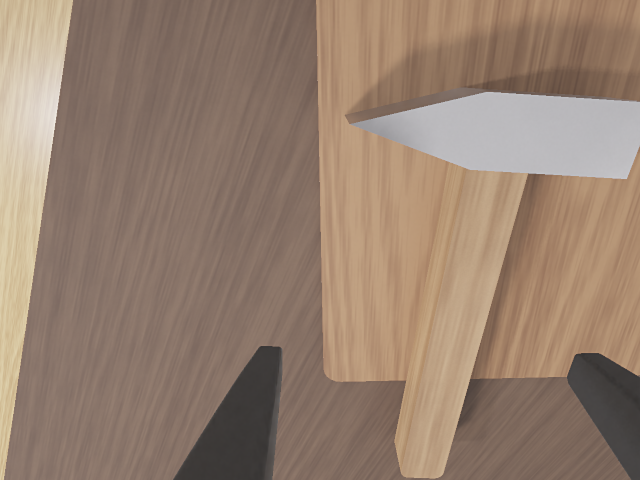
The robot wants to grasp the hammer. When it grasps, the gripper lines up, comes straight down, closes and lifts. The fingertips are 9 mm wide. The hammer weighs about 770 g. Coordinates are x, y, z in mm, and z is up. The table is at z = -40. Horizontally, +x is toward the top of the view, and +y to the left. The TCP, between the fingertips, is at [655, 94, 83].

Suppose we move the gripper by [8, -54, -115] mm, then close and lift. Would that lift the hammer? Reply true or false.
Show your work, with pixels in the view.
Open fingertips: [410, 183] and [545, 187]
Their height above the table: 8 mm
Way in: clear.
The fingers overlap it by 15 mm from their tips.
Width at the pads: 27 mm
Once gripped, the pads press on it head-on.
Weight: about 770 g
Center of mass: [500, 156], 17 mm horizontally from the middle of where it's gripped
The pads can hold that.
Answer: true

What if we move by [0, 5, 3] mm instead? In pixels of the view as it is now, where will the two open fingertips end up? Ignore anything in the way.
[257, 368] and [553, 374]

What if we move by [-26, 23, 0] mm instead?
[194, 442] and [453, 446]

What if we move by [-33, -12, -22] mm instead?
[332, 394] and [542, 398]
